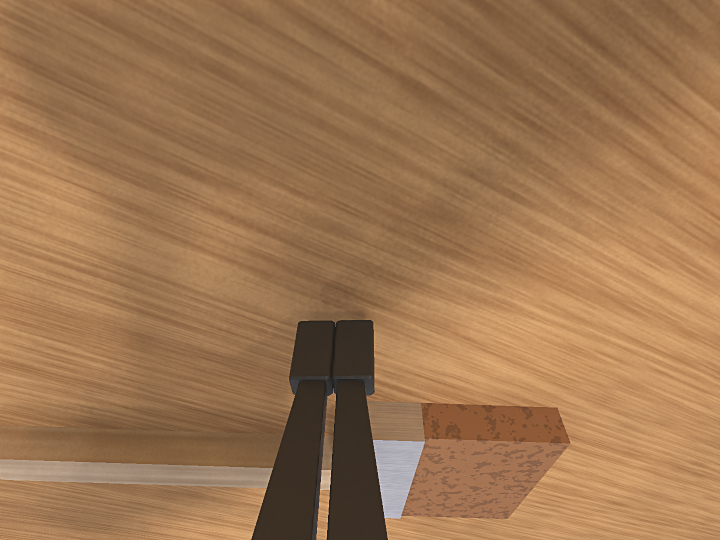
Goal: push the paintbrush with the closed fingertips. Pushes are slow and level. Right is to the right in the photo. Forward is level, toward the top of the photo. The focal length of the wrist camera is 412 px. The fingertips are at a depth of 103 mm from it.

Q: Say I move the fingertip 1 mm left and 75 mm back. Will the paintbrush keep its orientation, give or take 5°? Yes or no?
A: Yes

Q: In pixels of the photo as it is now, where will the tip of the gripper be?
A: (342, 459)

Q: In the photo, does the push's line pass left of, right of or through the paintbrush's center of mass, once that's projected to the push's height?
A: Through it

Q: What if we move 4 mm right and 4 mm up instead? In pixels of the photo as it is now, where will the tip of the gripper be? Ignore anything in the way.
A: (352, 341)
